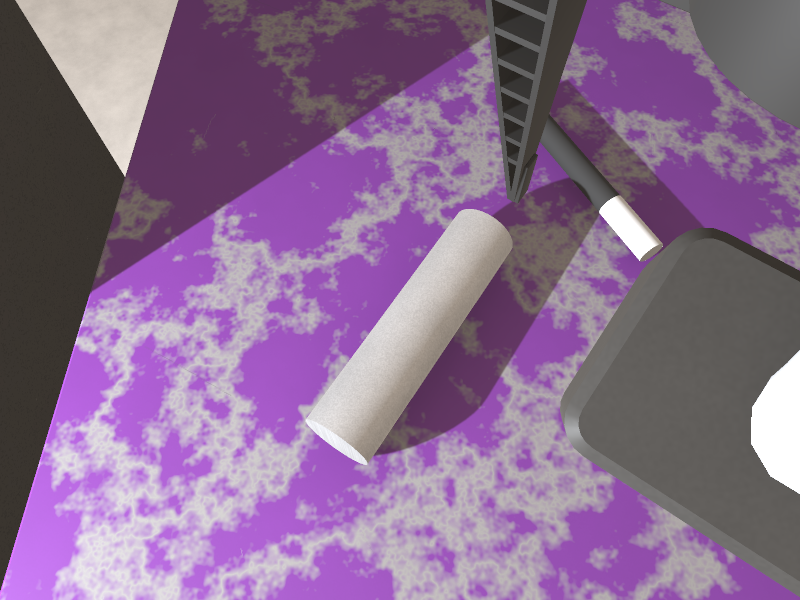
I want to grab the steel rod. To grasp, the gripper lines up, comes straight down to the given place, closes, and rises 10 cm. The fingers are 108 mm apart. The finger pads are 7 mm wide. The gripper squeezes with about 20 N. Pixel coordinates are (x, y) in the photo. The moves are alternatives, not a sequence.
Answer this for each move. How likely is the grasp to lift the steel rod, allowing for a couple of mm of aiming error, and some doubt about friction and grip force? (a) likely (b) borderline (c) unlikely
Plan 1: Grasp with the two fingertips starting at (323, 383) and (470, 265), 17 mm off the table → c
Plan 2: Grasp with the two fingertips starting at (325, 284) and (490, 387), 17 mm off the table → b
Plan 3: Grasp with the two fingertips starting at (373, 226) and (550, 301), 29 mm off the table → c
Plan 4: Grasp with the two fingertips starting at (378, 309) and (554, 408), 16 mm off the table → a
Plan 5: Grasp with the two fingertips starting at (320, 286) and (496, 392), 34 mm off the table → c
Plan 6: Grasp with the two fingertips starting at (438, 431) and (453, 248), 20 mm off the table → c
